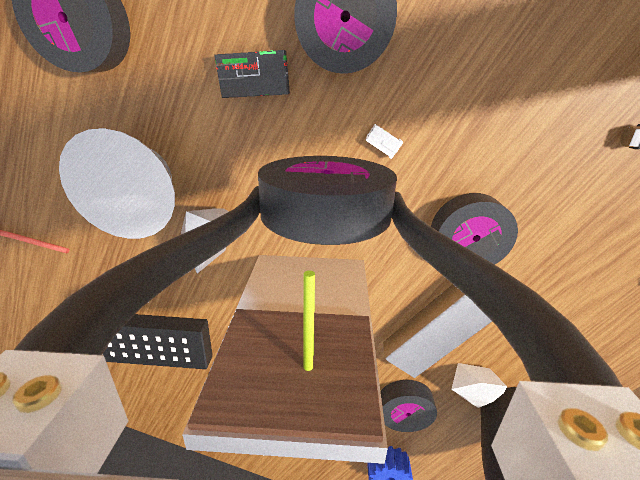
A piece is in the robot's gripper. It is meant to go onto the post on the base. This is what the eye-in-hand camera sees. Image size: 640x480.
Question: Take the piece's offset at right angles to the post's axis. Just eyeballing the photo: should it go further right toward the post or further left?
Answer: It should go further left.

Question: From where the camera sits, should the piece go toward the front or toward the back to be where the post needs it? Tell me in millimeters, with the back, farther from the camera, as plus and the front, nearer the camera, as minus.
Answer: -12.5 mm

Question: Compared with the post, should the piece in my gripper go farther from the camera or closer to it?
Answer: It should go closer to the camera.
